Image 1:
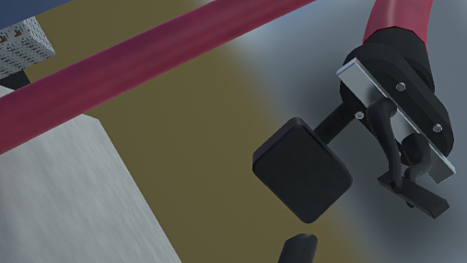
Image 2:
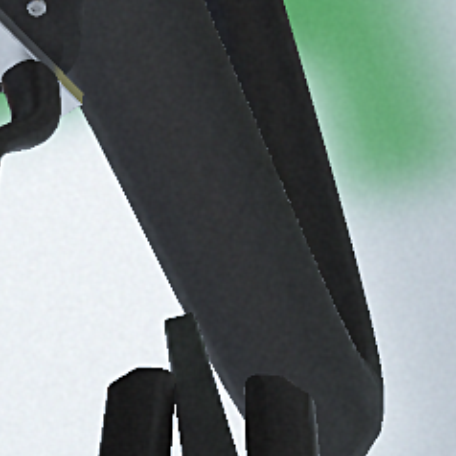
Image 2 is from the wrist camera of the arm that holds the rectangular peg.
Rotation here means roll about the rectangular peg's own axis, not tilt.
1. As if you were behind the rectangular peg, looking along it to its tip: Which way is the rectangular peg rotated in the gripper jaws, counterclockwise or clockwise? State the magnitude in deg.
17° counterclockwise

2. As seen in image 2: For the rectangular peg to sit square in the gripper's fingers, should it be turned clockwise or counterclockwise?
Clockwise
